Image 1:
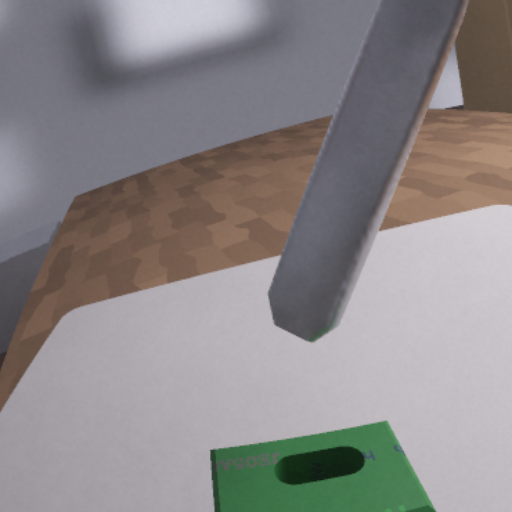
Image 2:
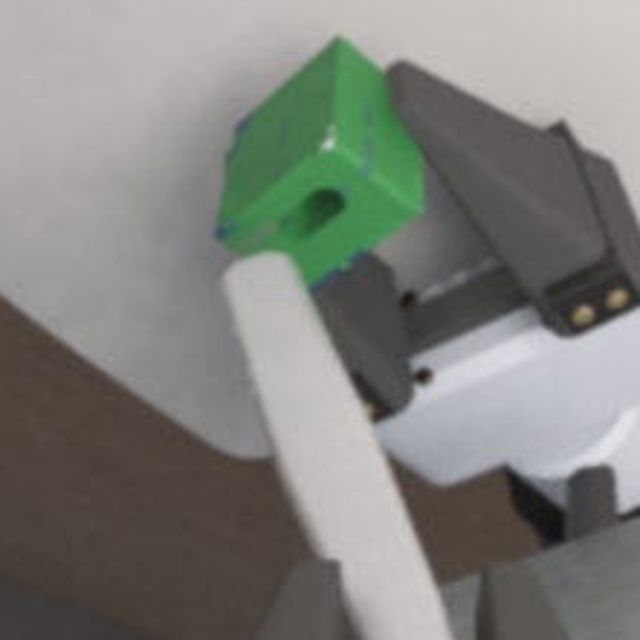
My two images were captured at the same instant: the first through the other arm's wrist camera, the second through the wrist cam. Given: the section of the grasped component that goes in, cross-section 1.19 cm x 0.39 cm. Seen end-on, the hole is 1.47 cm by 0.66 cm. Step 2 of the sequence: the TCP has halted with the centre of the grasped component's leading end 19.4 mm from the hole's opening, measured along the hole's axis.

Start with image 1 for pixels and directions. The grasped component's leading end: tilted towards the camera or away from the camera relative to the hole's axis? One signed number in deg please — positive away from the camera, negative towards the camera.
-4
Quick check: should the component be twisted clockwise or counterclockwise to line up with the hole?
counterclockwise
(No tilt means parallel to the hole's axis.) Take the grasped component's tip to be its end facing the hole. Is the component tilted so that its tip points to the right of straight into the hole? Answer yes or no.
no
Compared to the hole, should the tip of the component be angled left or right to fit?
Right.
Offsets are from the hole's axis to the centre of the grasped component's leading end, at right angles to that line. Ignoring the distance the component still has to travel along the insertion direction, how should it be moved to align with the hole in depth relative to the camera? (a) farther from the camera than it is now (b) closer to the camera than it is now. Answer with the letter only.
b
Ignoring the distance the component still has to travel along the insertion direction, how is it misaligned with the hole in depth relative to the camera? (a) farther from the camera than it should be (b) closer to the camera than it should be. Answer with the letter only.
a
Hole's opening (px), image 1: (319, 464)
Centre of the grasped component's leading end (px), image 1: (294, 331)
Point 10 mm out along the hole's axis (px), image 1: (317, 418)
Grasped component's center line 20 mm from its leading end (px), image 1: (341, 209)
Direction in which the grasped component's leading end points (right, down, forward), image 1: [-0.35, 0.89, 0.29]
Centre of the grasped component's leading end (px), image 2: (253, 263)
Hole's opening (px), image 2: (311, 215)
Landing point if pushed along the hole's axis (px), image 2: (264, 186)
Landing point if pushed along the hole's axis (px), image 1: (301, 425)
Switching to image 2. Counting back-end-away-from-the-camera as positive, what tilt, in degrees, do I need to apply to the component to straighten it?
19 degrees
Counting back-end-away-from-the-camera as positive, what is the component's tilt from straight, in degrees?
-19 degrees
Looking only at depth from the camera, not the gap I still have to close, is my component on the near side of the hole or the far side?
It's on the near side.
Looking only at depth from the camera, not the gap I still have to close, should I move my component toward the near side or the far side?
Toward the far side.
